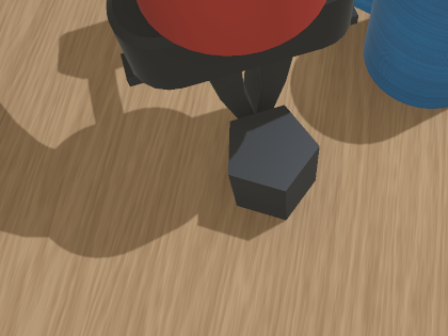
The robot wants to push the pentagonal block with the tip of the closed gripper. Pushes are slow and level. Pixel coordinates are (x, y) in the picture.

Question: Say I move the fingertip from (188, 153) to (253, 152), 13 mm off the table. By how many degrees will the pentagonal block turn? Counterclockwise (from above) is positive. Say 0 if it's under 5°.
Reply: -19
